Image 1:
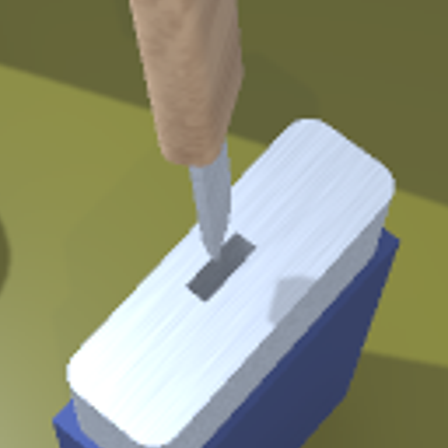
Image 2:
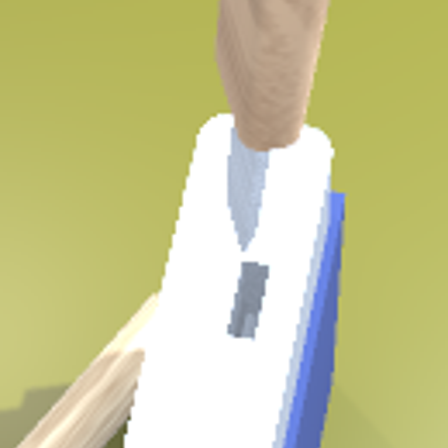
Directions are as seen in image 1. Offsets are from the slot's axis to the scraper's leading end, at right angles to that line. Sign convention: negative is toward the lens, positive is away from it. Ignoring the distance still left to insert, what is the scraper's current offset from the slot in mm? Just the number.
-3

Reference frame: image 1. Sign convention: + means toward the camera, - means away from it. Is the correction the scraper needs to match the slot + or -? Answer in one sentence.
The correction is -.

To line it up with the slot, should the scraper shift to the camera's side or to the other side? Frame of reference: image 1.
the other side

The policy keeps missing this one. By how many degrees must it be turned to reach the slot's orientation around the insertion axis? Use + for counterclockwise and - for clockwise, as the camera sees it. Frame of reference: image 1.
-26°

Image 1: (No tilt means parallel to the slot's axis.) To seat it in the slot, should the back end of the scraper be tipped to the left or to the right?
right

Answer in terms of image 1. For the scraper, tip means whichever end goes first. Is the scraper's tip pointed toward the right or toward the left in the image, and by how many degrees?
Toward the right, 6°

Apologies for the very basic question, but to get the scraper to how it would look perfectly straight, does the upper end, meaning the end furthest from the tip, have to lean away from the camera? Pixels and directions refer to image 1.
No
